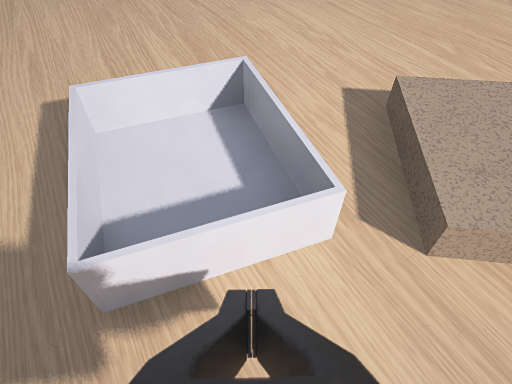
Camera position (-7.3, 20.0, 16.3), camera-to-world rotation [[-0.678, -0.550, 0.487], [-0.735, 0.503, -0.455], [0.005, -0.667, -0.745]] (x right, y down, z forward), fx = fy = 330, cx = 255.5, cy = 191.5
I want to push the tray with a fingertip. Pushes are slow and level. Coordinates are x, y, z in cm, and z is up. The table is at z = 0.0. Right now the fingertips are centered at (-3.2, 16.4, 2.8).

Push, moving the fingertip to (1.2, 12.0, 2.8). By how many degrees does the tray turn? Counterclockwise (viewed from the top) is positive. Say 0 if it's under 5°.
10

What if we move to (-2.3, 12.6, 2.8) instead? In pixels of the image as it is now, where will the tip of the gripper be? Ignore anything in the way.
(296, 243)

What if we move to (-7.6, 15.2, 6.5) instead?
(383, 341)

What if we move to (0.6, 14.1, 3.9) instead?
(233, 211)

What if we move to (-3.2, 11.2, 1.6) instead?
(326, 252)

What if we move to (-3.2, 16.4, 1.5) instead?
(251, 322)

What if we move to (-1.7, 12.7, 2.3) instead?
(285, 242)
